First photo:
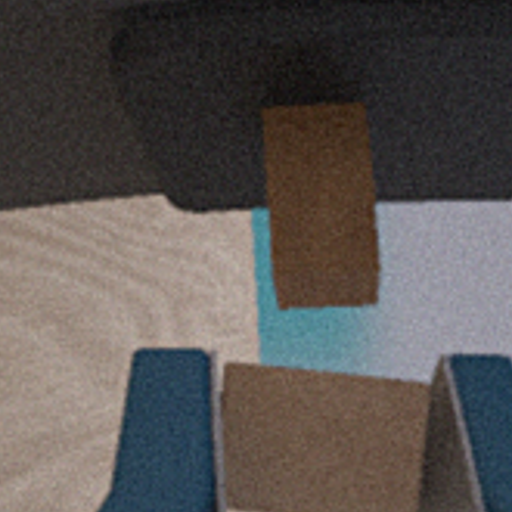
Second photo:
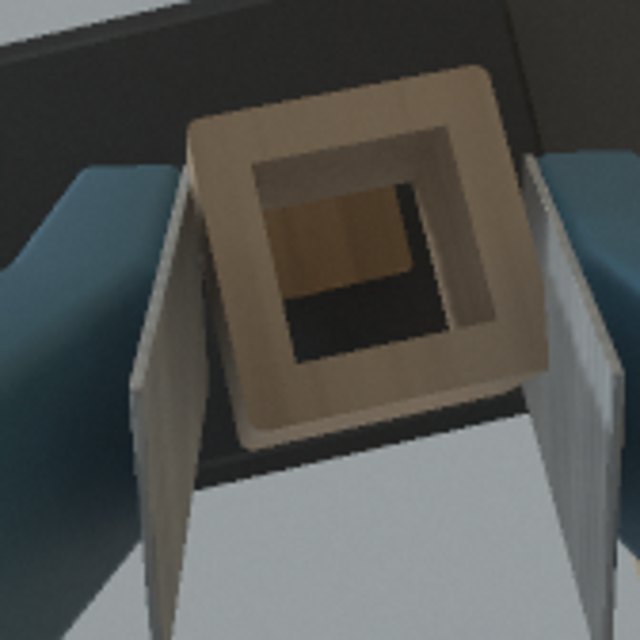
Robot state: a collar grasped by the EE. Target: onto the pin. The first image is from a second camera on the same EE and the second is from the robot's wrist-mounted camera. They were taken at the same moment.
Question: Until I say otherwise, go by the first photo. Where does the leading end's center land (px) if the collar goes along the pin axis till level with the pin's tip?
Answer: (322, 270)

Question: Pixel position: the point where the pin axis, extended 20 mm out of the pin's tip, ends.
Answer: (334, 454)

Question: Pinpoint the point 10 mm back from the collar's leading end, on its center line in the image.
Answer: (318, 473)

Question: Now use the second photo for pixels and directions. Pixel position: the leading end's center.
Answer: (347, 284)

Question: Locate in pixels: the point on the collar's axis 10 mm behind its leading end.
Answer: (364, 256)

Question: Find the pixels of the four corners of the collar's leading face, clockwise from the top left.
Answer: (182, 179), (446, 126), (515, 390), (241, 452)

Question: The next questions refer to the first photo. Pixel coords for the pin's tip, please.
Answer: (327, 290)

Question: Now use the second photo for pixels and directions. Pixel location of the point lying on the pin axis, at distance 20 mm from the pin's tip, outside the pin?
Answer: (321, 193)

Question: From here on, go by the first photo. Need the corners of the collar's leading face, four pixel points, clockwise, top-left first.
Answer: (222, 360), (431, 382), (414, 401), (243, 383)

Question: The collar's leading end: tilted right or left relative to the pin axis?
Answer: Right

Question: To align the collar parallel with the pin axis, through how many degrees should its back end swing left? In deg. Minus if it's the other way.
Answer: -8.2

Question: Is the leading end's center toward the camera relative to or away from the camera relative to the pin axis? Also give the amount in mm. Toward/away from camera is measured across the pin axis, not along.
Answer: 6.6 mm toward

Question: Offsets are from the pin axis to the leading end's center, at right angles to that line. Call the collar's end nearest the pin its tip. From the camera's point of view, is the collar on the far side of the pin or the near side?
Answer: The near side

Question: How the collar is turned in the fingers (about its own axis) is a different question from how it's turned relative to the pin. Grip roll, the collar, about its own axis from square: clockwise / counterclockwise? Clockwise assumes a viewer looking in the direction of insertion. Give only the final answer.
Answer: Counterclockwise

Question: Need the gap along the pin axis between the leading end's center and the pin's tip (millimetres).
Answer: 13.2

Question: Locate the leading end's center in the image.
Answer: (328, 382)

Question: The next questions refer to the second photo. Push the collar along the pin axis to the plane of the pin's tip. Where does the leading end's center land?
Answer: (346, 286)

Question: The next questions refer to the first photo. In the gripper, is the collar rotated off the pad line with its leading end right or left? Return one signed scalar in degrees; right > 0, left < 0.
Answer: 6.4

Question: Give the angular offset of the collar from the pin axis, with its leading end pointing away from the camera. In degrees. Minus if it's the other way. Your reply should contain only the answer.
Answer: -8.4

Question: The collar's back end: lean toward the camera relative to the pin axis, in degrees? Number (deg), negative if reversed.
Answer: -8.4

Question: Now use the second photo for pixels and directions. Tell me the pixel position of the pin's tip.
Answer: (323, 211)

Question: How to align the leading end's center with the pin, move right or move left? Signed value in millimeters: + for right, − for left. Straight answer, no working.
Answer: -1.9

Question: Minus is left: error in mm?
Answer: 1.9 mm
